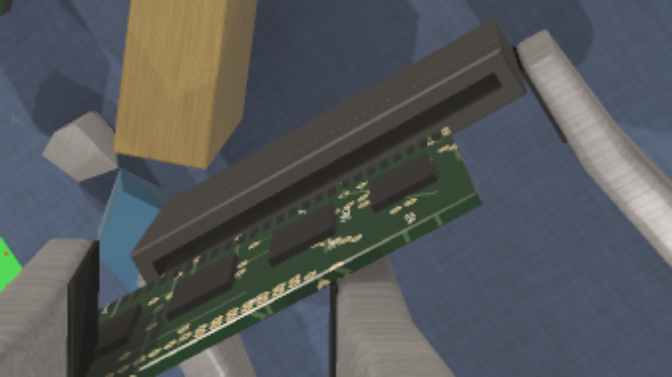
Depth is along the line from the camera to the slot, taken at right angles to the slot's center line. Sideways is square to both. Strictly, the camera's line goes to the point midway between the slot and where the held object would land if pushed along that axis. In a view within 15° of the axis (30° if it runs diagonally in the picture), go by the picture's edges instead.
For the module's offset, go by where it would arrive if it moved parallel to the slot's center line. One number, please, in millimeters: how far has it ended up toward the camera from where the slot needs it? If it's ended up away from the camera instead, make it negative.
-3.5 mm
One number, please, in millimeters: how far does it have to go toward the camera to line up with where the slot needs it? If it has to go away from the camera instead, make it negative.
+3.5 mm
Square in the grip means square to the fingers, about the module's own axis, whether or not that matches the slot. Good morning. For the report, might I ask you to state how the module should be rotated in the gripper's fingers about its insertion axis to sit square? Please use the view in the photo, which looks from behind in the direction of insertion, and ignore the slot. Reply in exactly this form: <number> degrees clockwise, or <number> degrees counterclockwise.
28.5 degrees clockwise
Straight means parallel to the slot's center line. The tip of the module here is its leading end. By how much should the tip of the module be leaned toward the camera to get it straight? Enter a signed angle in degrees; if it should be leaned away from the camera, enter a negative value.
4.7°
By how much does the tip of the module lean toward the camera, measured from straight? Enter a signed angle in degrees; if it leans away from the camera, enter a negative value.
-4.7°
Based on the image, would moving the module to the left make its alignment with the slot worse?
Yes
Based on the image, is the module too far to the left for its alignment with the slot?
Yes
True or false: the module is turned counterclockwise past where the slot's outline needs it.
False
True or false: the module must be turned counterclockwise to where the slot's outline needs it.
True
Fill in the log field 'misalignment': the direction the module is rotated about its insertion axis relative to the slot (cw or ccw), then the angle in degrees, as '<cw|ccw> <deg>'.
cw 3.0
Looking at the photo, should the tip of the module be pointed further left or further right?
It should be pointed further right.
